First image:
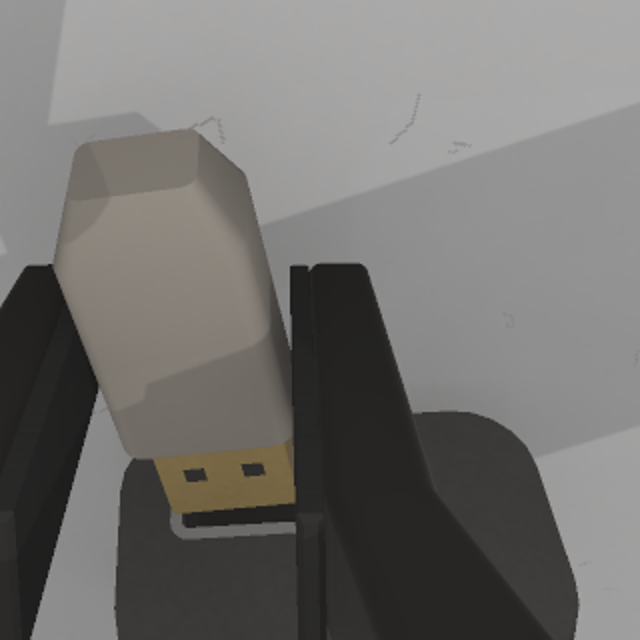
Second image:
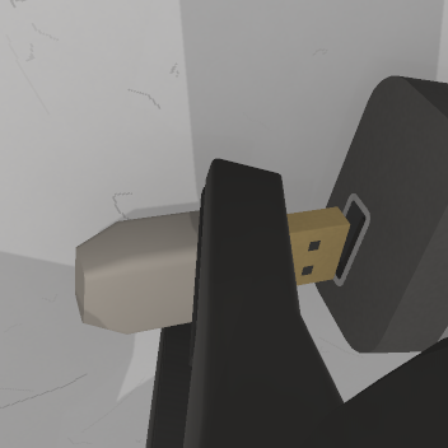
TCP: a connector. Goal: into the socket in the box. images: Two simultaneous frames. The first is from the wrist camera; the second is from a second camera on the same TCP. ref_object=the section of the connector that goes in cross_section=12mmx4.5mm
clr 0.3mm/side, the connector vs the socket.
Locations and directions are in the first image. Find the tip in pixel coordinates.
(236, 486)

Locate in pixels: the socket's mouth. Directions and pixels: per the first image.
(249, 499)

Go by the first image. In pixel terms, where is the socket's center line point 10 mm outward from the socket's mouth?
(245, 423)

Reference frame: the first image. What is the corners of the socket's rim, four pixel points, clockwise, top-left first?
(181, 479), (313, 472), (319, 520), (182, 528)

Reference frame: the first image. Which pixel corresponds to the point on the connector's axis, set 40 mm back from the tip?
(136, 172)

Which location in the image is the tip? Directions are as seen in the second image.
(336, 243)

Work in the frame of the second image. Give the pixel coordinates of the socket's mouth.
(346, 240)

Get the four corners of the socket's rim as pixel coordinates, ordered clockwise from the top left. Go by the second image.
(353, 198), (367, 217), (339, 281), (327, 260)

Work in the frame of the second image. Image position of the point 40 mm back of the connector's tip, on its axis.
(85, 284)

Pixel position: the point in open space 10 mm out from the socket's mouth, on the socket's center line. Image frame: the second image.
(290, 237)

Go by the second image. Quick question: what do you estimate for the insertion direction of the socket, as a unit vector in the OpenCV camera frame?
[0.92, 0.08, 0.38]

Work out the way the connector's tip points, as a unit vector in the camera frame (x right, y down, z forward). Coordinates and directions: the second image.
[0.93, -0.10, 0.37]

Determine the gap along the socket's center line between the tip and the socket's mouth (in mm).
1.2 mm

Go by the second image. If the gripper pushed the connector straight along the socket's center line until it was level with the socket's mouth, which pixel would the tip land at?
(342, 243)

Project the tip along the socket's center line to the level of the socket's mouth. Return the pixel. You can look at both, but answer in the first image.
(237, 495)

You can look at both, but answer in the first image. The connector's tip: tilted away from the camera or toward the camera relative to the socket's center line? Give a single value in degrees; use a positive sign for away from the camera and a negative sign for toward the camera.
5

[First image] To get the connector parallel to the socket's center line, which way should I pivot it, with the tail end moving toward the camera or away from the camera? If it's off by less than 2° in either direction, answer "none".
Away

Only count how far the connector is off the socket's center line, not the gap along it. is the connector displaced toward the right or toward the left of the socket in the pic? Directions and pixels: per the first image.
toward the left

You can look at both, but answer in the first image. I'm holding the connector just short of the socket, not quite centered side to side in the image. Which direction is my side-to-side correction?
Rightward.

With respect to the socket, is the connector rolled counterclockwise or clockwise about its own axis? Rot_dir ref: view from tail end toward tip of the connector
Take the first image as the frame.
Clockwise

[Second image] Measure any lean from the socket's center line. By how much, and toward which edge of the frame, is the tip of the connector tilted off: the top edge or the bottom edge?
10° toward the top edge
